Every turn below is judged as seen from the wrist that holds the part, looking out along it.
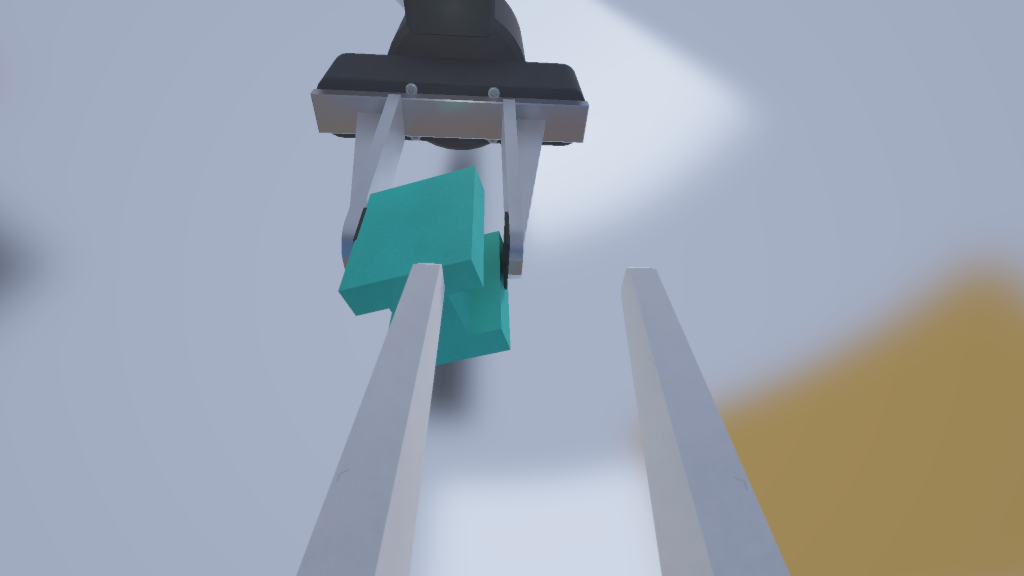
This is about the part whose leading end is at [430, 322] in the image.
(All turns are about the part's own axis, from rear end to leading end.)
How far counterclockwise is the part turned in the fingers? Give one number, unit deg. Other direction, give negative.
-19

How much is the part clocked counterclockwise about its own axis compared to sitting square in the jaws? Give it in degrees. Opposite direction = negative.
-19
